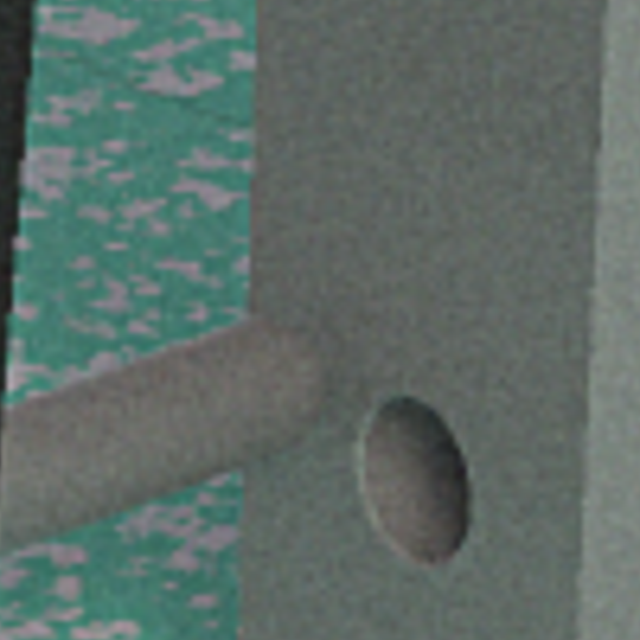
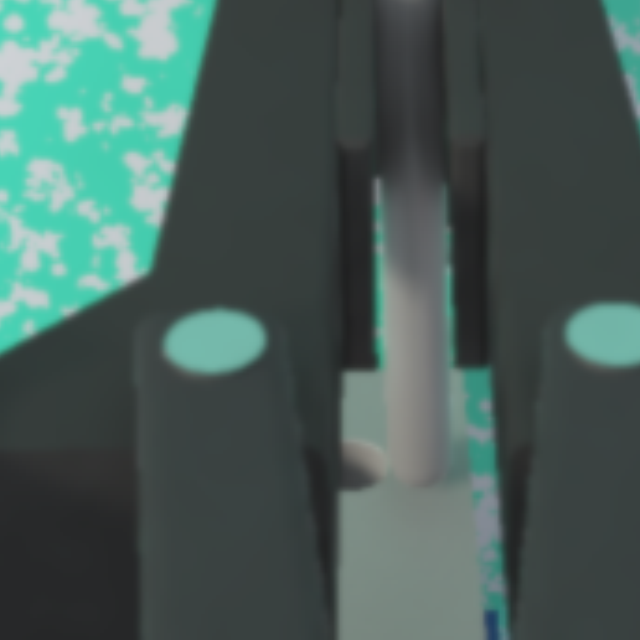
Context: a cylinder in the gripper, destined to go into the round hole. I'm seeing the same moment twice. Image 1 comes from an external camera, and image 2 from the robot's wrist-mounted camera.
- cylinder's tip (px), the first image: [311, 368]
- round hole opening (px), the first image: [413, 481]
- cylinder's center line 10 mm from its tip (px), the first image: [56, 462]
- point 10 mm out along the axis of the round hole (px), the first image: [157, 555]
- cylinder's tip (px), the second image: [420, 481]
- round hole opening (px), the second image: [348, 465]
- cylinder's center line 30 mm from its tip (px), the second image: [409, 67]
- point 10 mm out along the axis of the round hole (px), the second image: [343, 339]
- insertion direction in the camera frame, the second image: [0.03, 0.93, 0.36]
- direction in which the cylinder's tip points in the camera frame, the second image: [0.03, 0.96, 0.29]
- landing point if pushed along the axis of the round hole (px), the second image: [421, 484]
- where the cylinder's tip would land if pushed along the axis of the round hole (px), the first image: [315, 367]
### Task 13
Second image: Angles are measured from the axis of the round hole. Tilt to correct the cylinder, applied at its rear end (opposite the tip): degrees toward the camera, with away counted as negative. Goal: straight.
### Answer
4°
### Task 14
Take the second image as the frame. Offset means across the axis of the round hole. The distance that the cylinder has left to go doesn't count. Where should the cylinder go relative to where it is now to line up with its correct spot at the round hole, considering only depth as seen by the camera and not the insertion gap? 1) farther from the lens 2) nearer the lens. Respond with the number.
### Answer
1
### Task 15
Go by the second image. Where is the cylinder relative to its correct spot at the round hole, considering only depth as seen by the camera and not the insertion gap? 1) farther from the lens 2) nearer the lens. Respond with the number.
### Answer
2
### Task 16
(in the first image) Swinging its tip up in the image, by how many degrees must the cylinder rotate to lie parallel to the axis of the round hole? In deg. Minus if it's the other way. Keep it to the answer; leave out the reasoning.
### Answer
-4
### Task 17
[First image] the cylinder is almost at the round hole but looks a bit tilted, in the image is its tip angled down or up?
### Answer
its tip is angled up.
